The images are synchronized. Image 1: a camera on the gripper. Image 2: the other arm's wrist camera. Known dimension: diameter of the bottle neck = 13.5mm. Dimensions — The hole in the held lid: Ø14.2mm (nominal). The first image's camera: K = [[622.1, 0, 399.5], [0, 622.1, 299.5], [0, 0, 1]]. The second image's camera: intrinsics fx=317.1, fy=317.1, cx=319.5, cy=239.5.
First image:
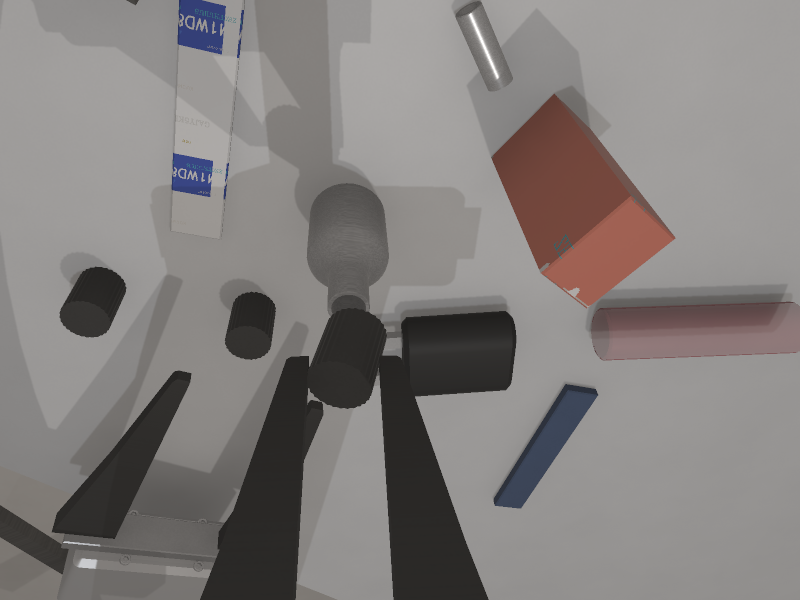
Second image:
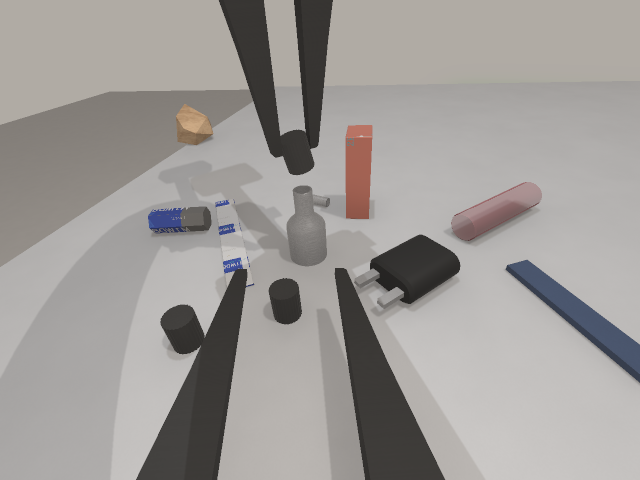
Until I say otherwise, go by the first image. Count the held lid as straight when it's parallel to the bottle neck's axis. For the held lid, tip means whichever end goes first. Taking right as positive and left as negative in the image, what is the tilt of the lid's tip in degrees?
14°

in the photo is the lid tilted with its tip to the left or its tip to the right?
right

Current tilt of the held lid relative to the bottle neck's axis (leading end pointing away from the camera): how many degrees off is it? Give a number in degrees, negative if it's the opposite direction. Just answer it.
-1

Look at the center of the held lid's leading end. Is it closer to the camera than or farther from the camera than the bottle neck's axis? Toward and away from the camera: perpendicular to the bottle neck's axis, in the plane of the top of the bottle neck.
closer

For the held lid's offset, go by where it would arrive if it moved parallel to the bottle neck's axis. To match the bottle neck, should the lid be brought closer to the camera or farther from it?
Farther

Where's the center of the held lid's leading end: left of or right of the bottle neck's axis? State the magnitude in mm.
right, 2.3 mm

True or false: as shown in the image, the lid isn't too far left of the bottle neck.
True
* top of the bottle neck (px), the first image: (348, 308)
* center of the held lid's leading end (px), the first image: (356, 331)
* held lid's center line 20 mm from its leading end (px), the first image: (340, 380)
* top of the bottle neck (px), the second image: (302, 189)
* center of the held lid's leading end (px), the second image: (301, 167)
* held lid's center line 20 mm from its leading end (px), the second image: (292, 140)
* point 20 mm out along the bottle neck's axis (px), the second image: (299, 161)
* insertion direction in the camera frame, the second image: [0.05, 0.80, 0.59]
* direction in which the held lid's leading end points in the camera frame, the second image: [0.24, 0.69, 0.68]
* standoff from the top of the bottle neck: 14.6 mm
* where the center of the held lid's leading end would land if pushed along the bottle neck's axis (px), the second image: (303, 187)
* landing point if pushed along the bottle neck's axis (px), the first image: (355, 301)

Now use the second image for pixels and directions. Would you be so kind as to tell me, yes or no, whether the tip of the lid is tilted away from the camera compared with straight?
Yes

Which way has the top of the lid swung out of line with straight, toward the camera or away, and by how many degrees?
Toward the camera, 7°

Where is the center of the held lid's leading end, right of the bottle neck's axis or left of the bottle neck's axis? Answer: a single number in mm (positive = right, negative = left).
0.8
